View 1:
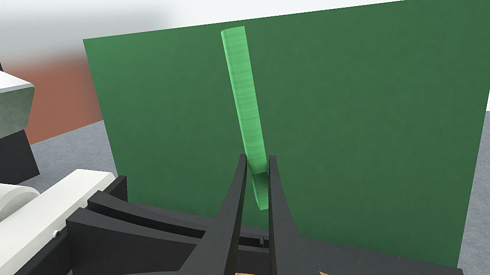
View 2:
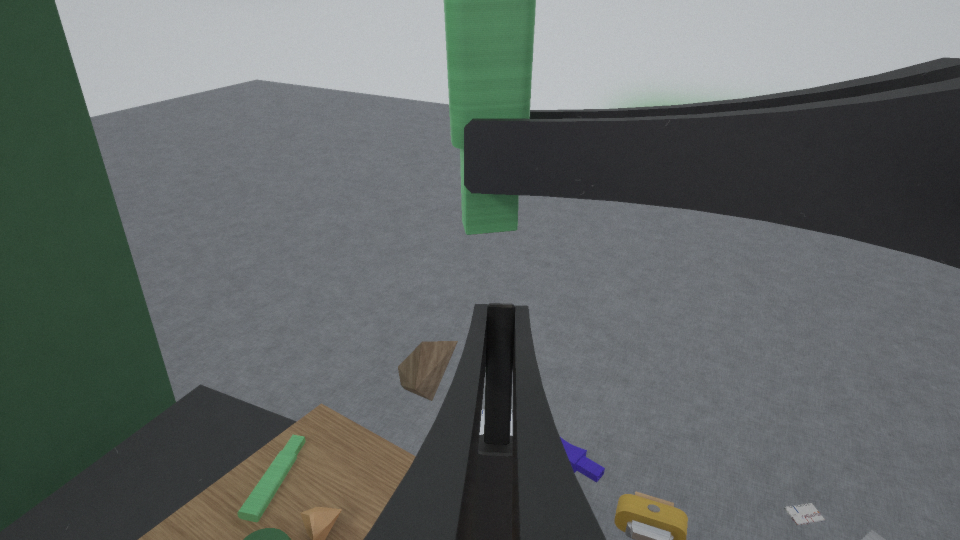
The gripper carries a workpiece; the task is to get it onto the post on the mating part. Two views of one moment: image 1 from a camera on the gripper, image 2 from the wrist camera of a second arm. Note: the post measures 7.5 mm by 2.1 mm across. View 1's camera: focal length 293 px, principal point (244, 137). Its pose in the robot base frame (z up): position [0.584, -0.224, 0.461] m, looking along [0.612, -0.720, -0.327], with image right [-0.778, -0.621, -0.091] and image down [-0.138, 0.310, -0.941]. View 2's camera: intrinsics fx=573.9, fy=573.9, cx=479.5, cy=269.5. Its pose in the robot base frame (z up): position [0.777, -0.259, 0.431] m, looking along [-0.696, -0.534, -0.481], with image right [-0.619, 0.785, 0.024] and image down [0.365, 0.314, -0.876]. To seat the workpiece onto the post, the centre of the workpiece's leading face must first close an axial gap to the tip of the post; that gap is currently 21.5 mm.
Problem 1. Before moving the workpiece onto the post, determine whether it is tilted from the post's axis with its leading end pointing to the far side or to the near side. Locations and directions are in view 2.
Far side

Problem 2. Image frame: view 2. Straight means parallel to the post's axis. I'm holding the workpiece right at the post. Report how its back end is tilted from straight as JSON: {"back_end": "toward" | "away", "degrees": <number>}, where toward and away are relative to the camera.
{"back_end": "toward", "degrees": 17}

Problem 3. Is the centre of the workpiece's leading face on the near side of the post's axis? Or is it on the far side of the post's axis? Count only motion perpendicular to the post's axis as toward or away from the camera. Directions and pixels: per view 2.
Near side

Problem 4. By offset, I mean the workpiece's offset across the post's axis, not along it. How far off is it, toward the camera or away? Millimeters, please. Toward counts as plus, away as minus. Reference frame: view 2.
+1 mm

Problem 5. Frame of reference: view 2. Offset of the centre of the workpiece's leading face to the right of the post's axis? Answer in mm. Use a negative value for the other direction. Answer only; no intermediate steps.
-4

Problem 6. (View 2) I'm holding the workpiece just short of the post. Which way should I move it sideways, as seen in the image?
Right.

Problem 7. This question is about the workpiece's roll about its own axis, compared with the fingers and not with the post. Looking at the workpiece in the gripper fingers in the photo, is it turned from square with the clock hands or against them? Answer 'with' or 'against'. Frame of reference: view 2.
against

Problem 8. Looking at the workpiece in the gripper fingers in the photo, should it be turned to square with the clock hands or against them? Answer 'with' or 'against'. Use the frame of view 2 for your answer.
with

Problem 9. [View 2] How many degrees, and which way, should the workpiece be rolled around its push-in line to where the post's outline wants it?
13° clockwise.

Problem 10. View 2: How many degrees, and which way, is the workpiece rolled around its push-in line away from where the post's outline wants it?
13° counterclockwise.
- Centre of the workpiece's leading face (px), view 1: (264, 203)
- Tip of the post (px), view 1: (262, 239)
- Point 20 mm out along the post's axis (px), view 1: (266, 209)
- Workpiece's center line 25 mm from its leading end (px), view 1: (256, 162)
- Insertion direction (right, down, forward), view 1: [-0.10, 0.94, 0.33]
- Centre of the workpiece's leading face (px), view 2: (489, 225)
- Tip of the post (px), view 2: (501, 303)
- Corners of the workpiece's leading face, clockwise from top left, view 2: (461, 220), (511, 216), (518, 231), (466, 235)
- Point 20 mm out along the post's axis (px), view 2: (503, 230)
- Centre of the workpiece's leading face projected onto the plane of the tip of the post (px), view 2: (487, 305)
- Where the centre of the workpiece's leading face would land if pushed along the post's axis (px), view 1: (259, 234)
